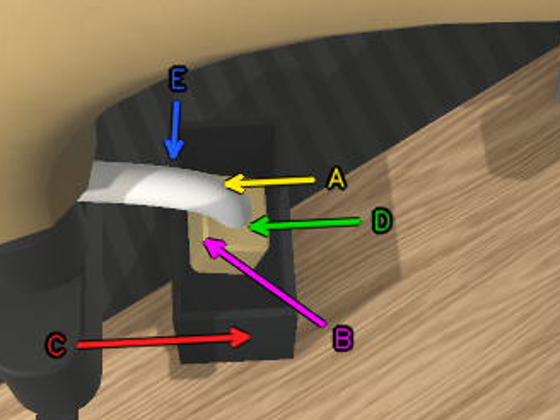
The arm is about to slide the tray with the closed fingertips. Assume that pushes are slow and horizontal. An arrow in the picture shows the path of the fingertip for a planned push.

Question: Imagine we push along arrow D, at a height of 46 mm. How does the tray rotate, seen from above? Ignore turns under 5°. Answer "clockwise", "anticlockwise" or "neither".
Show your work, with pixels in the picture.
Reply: The push goes from (358, 221) to (252, 226).
In the picture, it goes mostly left.
The center of mass is at (231, 245). Projected to the push's height, it's at (230, 227).
The push's line passes through the center of mass.
Pushing left, through the center of mass, slides it with almost no turn.
Answer: neither
